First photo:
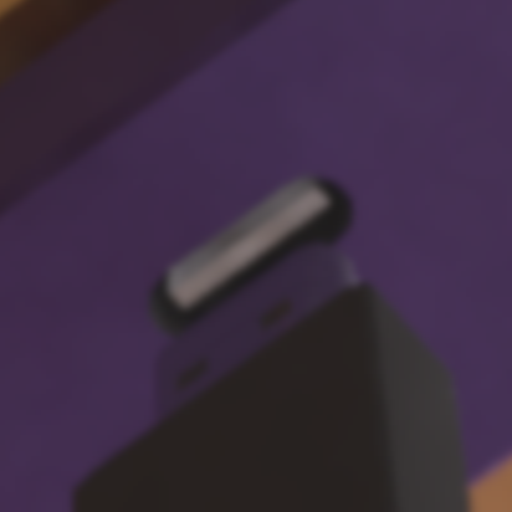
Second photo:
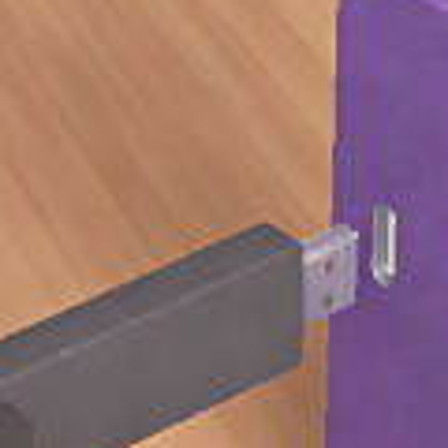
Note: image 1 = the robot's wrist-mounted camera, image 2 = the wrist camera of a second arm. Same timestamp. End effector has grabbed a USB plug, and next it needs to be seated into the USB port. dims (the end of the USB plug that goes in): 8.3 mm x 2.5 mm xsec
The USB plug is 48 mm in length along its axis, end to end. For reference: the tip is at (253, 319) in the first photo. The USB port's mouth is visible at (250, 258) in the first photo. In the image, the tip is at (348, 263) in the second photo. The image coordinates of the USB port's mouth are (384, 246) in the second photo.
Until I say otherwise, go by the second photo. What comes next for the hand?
It's lined up and straight, so slide it straight in.
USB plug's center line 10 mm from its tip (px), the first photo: (264, 477)
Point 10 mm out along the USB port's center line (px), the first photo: (262, 409)
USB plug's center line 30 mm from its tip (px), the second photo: (69, 392)
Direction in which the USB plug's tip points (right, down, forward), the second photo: [0.83, -0.32, 0.45]
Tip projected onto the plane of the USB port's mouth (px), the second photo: (384, 246)
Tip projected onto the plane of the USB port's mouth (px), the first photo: (248, 259)
